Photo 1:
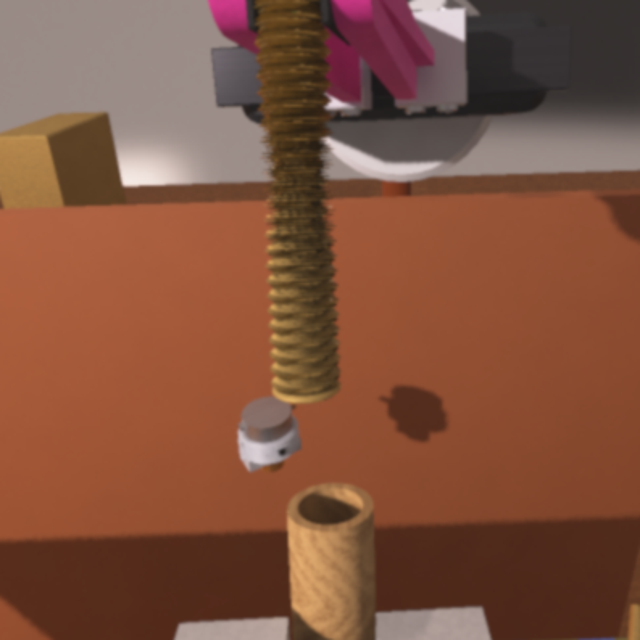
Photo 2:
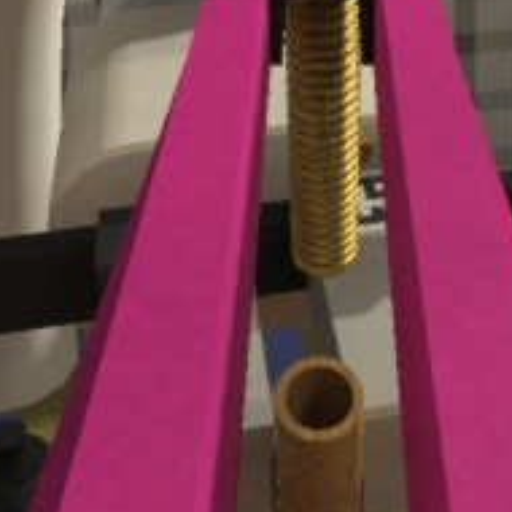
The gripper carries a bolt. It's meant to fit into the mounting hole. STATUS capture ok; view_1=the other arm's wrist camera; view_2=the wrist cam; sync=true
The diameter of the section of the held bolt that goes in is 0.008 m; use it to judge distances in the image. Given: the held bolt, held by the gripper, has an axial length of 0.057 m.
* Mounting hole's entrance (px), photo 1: (330, 505)
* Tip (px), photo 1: (306, 391)
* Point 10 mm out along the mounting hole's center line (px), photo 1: (327, 432)
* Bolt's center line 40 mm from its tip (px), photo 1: (292, 22)
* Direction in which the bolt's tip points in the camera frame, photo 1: [0.02, 0.99, 0.14]
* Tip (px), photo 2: (324, 252)
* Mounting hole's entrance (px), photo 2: (319, 397)
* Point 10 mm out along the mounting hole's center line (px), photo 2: (318, 346)
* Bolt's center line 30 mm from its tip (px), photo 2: (323, 56)
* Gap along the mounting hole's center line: 18.1 mm
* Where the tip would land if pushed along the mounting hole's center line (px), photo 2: (325, 347)
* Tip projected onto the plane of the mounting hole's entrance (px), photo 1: (312, 538)
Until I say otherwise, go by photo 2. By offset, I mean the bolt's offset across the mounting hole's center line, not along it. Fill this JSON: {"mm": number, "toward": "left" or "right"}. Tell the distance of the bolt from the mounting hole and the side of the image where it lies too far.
{"mm": 0.8, "toward": "right"}
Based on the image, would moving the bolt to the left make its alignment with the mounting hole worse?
No
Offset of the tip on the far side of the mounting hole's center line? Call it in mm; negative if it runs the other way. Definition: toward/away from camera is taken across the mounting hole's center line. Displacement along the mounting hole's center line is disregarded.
7.0
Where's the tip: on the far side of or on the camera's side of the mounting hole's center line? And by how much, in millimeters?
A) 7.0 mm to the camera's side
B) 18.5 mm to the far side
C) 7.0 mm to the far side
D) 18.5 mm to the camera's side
C
